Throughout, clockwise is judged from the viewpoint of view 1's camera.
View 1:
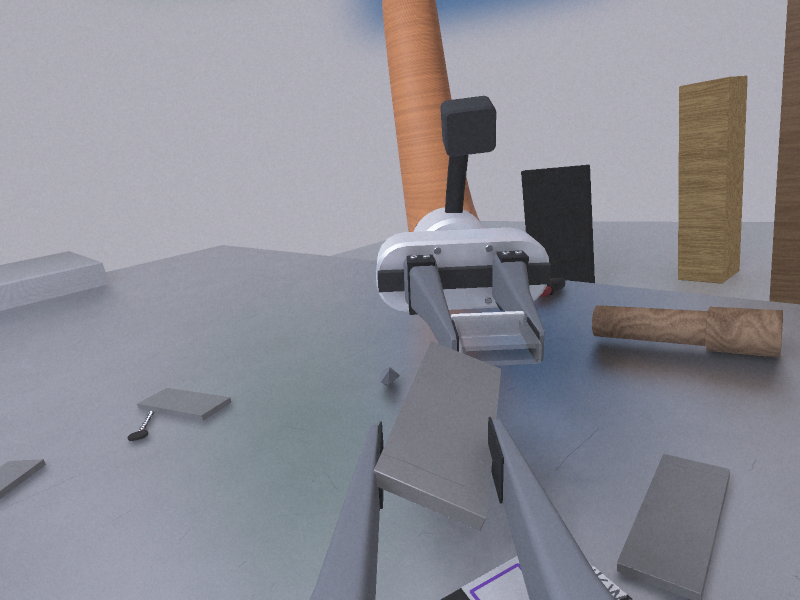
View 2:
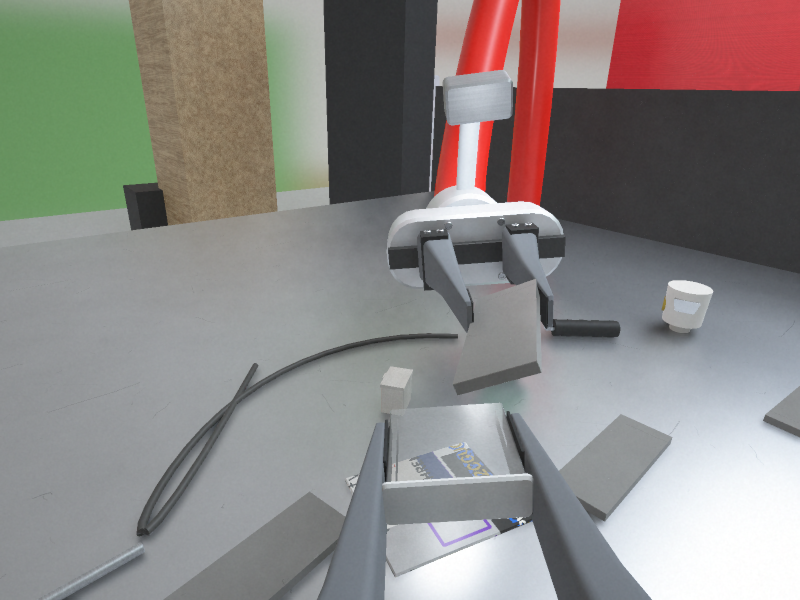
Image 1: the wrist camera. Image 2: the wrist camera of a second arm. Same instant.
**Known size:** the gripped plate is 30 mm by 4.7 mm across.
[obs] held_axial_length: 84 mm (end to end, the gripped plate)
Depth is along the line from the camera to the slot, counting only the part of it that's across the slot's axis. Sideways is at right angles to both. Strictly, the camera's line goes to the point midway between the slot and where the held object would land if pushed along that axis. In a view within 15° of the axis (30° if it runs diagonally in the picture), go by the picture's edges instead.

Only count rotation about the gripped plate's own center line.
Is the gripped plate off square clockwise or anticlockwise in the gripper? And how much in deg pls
21° clockwise

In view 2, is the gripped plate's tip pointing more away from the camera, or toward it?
toward

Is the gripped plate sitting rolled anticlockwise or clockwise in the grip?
clockwise
